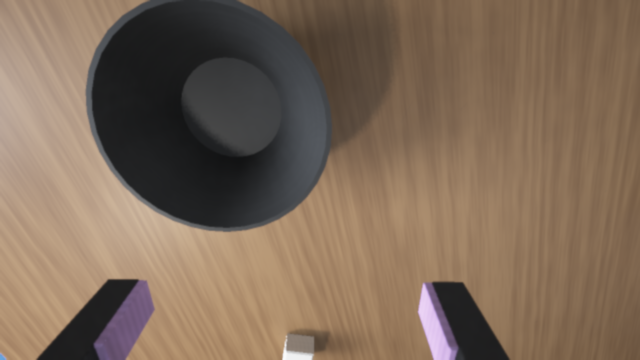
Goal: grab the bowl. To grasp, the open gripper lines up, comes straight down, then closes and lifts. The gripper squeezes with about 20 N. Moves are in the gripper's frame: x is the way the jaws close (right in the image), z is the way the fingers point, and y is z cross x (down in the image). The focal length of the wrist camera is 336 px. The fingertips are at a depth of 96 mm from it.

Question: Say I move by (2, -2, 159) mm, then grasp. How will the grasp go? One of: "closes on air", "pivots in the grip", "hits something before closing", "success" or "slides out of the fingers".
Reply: pivots in the grip

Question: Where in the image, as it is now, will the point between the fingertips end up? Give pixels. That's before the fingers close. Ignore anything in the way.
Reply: (311, 129)

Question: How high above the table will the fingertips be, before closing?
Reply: 32 mm

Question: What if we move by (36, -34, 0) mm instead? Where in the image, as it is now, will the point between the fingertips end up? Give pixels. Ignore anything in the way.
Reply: (429, 191)

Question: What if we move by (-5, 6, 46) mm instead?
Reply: (286, 224)

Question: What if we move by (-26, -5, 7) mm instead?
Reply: (201, 264)
